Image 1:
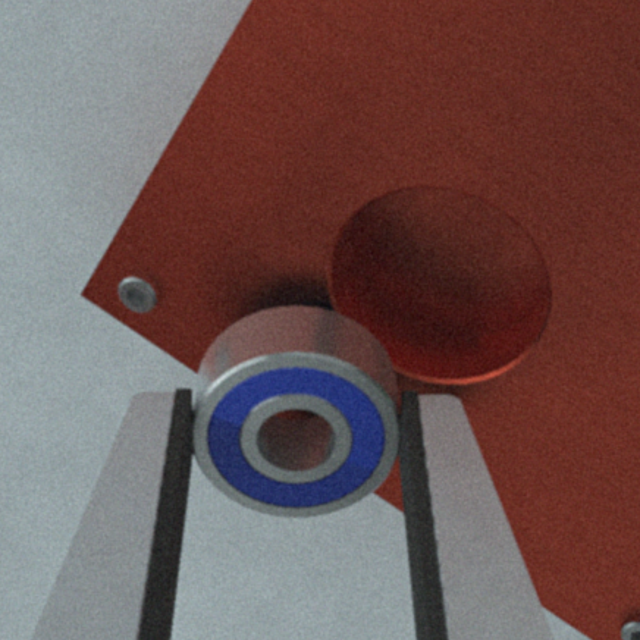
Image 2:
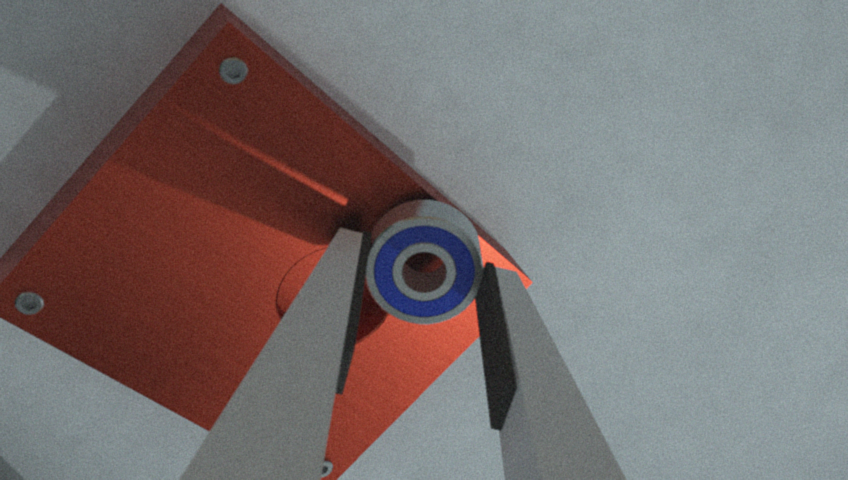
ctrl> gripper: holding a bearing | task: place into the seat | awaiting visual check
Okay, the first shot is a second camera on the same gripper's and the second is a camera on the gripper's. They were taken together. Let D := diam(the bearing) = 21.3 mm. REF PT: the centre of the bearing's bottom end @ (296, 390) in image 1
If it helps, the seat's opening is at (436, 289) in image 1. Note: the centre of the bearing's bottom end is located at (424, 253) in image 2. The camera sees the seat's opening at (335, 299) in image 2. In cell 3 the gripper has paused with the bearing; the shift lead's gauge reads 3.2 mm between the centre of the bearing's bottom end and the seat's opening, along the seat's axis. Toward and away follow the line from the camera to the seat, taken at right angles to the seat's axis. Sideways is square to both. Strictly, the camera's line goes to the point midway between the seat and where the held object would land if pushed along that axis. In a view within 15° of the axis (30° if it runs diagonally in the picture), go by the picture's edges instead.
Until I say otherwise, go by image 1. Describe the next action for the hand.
Tilt the bearing's rear end 16° to the left and 6° away from the viewer, pivoting on its leading end. Move the bearing 8.6 mm to the right and 16.9 mm toward the viewer. Then guide it straight in.
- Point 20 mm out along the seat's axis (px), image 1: (389, 404)
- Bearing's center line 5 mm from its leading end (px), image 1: (296, 418)
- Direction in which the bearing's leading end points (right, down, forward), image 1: [0.00, -0.55, 0.83]
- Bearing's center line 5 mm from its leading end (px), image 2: (424, 264)
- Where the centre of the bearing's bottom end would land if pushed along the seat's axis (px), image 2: (419, 245)
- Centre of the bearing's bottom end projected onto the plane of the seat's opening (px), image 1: (305, 373)
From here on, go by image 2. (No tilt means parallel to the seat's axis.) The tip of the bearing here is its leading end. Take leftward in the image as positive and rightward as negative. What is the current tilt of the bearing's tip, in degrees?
-13°
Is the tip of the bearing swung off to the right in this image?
Yes.
